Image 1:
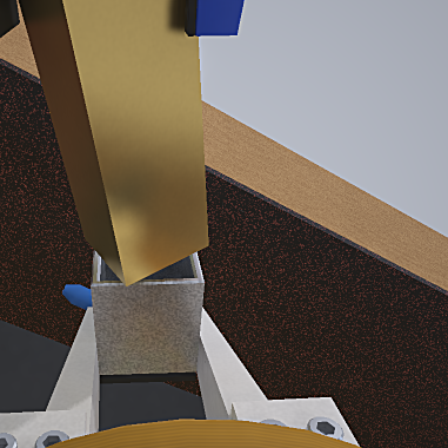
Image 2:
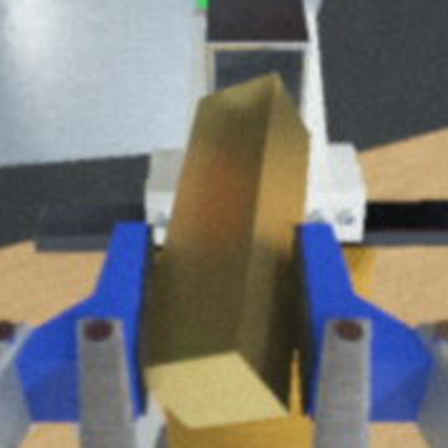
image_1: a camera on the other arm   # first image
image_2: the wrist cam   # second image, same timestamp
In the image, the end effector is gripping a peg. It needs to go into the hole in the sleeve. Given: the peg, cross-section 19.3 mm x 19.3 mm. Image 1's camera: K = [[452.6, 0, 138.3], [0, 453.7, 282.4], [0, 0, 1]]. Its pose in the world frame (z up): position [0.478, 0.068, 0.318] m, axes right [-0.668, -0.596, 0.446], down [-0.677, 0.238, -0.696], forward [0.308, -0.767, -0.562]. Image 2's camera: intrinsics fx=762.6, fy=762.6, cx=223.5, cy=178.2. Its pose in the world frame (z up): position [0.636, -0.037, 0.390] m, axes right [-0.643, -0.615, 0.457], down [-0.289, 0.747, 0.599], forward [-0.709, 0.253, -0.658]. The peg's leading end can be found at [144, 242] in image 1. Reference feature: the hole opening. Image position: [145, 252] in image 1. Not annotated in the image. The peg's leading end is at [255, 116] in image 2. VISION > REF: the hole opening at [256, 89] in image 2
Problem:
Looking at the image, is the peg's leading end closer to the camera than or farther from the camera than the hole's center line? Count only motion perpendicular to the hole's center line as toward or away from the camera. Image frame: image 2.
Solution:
farther

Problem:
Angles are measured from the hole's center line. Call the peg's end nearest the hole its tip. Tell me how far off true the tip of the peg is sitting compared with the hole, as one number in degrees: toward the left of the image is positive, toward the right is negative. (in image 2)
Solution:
-8.0°

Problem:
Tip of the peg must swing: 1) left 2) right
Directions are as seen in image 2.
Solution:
1

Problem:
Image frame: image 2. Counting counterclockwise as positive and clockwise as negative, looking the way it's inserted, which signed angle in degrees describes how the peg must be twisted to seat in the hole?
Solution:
-27.5°

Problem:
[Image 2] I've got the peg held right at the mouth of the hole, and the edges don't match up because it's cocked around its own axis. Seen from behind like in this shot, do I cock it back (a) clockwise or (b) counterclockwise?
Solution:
a

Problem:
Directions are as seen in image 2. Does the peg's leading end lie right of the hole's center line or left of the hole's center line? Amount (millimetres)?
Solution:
left, 0.6 mm

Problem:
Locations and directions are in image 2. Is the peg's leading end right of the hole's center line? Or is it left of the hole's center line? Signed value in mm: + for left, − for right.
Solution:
0.6

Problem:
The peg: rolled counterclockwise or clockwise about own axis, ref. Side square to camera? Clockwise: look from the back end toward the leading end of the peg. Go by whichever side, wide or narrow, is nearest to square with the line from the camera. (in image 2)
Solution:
counterclockwise

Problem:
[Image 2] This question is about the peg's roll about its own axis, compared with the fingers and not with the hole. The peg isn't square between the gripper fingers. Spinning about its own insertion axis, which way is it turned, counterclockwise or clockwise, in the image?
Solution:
counterclockwise

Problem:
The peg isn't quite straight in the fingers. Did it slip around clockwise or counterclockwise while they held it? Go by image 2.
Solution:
It slipped around counterclockwise, 27.8 degrees.

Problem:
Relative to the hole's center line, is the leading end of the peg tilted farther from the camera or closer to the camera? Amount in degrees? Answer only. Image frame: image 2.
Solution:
closer, 5.2 deg

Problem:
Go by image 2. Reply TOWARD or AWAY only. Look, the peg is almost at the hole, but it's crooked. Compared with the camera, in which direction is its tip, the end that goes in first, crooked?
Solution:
TOWARD
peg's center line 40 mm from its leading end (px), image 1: [109, 34]
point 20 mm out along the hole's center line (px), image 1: [144, 167]
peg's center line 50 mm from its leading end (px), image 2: [227, 293]
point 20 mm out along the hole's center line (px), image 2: [260, 140]
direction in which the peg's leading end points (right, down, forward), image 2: [0.13, -0.70, 0.70]
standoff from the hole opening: 5.1 mm
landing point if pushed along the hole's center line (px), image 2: [255, 104]
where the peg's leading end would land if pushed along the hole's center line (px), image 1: [144, 262]
